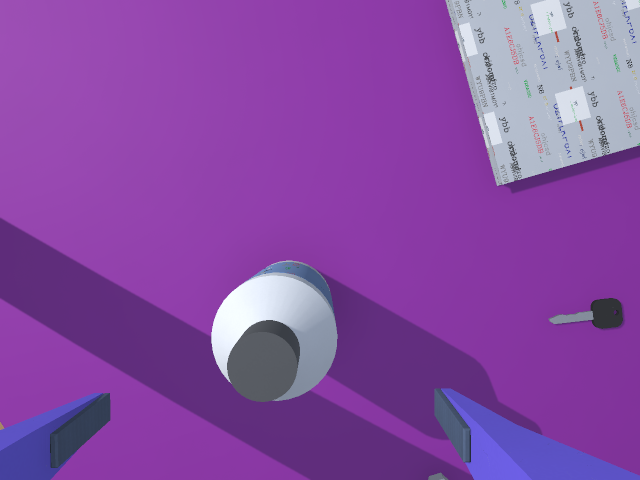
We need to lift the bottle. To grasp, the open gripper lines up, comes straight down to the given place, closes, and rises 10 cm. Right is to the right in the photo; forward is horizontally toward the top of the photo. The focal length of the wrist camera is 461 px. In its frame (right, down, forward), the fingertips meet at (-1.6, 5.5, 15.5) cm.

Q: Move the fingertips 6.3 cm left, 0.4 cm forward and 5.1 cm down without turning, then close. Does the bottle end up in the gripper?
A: No

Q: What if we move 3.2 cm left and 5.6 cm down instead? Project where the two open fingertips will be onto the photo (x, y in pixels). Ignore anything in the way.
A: (97, 359) and (335, 356)

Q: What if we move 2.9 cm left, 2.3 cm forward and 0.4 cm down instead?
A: (33, 334) and (348, 330)

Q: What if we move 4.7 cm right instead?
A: (250, 406) and (573, 401)

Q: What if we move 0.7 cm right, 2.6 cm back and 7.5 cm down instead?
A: (192, 400) and (410, 397)

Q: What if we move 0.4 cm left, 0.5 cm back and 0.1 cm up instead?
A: (98, 422) and (423, 418)

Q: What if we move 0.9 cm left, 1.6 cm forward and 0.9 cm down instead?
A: (96, 353) and (402, 348)
